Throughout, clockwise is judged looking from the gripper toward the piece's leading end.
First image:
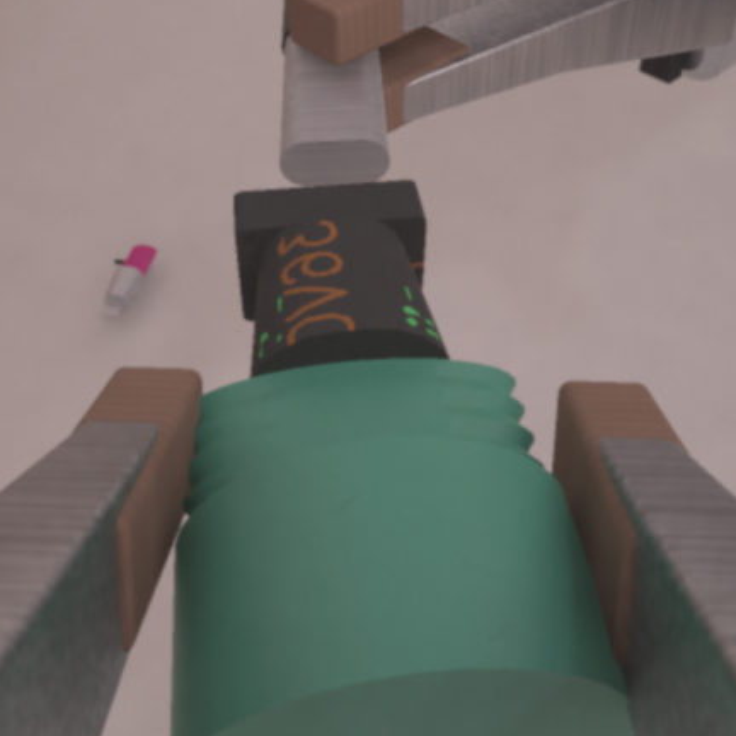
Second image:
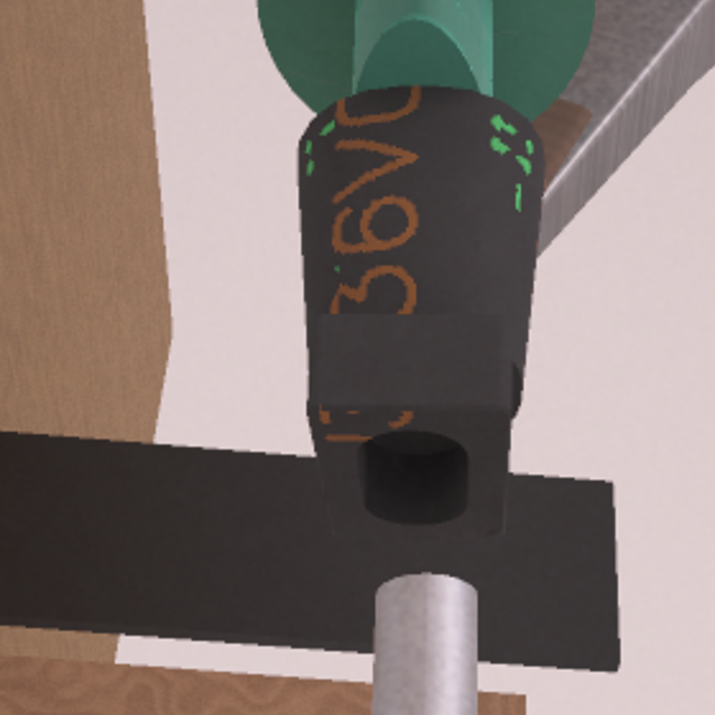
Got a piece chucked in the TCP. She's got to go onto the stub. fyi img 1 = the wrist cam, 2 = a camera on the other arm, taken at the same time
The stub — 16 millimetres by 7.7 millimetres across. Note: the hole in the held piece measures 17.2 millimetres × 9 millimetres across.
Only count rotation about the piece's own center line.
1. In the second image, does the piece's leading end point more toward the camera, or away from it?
toward
